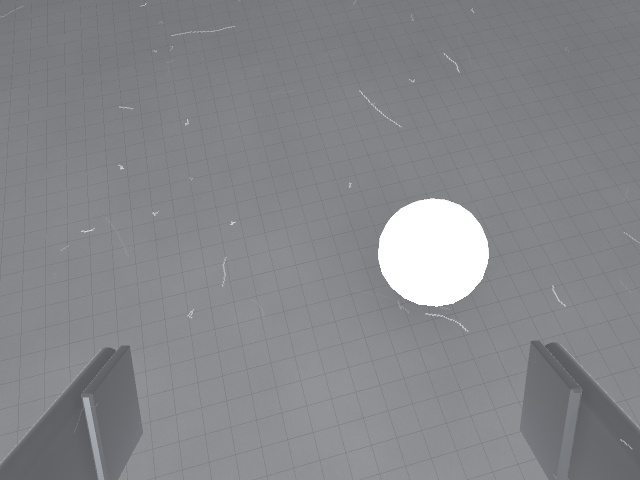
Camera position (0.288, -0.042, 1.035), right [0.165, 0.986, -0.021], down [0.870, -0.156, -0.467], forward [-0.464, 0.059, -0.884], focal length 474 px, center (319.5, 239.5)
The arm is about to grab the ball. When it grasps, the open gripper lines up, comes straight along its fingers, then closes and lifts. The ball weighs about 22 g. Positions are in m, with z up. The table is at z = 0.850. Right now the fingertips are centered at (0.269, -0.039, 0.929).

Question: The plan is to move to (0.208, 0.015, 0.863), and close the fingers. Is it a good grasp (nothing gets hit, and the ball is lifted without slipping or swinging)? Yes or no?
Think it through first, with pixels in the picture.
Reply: Open fingertips: (330, 246) and (537, 243)
Their height above the table: 0.013 m
Way in: clear.
The fingers overlap it by 0.031 m from their tips.
Width at the pads: 0.040 m
Once gripped, the pads press on it head-on.
Weight: about 22 g
Center of mass: (431, 252)
The pads can hold that.
Answer: Yes
